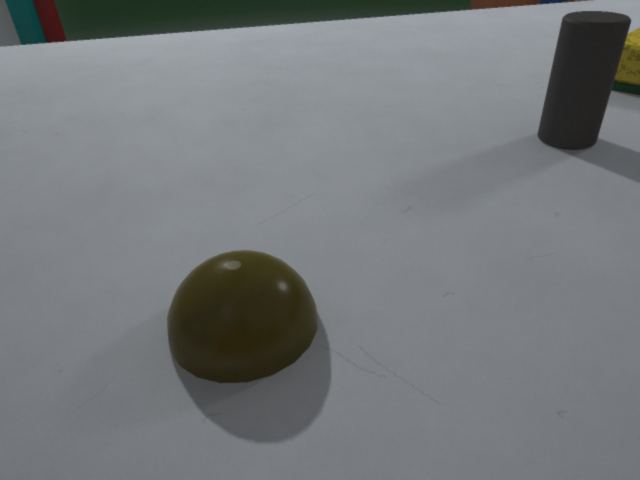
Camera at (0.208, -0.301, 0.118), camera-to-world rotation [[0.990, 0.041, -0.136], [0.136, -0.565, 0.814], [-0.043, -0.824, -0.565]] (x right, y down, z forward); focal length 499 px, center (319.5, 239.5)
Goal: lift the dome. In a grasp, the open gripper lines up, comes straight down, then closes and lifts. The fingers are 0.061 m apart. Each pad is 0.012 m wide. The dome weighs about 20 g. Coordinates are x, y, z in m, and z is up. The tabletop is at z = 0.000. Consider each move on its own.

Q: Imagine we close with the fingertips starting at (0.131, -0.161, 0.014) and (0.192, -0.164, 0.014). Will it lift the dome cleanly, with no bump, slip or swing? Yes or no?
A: No

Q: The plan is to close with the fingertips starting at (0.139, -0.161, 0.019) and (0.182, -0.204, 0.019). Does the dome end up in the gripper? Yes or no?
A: No

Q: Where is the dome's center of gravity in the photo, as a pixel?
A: (240, 303)
